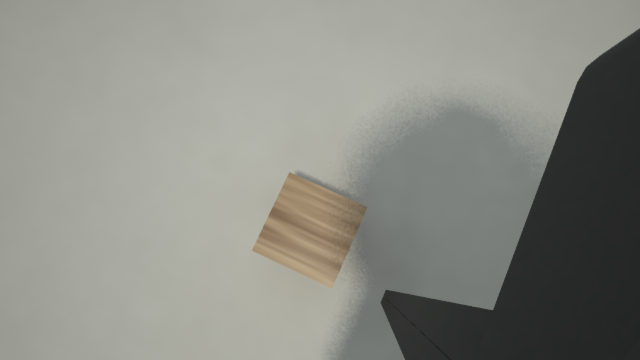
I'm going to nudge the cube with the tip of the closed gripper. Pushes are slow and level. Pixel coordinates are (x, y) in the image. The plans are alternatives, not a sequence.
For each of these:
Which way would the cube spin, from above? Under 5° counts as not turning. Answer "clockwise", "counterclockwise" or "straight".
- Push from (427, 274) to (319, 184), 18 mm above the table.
counterclockwise
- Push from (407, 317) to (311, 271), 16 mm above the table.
clockwise
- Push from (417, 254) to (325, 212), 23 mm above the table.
counterclockwise
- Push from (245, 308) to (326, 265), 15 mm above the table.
counterclockwise
